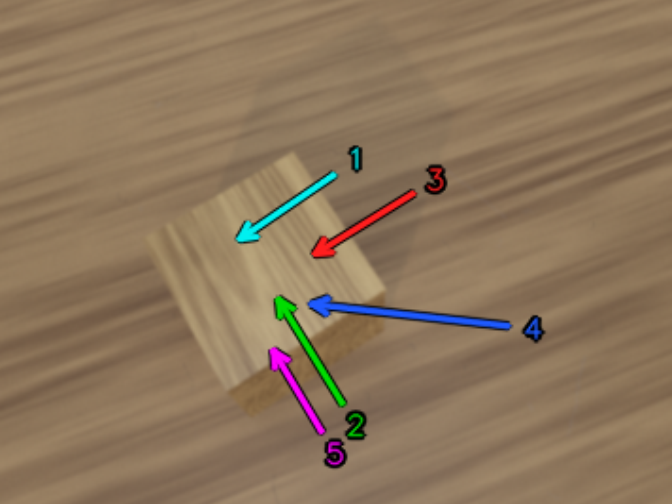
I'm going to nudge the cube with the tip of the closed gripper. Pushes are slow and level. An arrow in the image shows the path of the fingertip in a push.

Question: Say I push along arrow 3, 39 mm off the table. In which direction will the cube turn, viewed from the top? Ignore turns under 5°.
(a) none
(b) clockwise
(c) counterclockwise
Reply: a
